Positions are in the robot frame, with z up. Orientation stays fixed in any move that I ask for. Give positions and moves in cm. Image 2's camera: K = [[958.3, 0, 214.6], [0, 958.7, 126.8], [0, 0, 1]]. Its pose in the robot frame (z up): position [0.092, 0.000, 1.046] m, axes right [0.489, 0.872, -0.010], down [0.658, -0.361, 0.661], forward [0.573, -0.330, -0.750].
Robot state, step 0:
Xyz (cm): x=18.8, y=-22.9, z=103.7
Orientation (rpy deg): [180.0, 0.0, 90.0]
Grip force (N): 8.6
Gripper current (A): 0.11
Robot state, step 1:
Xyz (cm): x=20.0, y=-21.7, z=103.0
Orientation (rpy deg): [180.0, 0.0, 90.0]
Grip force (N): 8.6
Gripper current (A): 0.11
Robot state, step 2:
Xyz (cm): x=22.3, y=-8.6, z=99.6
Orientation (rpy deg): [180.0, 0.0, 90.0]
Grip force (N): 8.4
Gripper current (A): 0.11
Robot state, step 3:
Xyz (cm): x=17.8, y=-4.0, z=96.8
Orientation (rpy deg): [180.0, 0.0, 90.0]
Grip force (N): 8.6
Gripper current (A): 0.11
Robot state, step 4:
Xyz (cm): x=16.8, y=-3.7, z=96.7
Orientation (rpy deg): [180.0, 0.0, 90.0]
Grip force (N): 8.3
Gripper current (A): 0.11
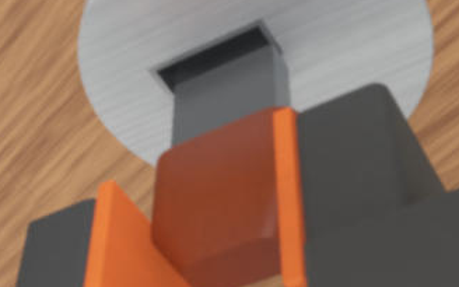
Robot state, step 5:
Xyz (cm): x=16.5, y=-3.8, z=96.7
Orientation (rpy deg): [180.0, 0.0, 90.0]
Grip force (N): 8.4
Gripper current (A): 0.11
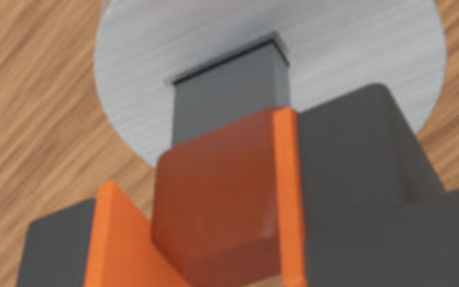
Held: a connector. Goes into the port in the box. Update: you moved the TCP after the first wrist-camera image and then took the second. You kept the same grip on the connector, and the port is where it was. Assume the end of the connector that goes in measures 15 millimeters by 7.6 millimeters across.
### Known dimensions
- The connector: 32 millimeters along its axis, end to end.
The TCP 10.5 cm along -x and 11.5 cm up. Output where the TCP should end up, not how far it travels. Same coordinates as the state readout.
x=6.0, y=-3.8, z=108.2
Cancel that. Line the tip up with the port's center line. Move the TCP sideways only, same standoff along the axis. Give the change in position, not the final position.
x=0.0, y=0.0, z=0.0
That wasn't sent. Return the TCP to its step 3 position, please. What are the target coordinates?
x=17.8, y=-4.0, z=96.8
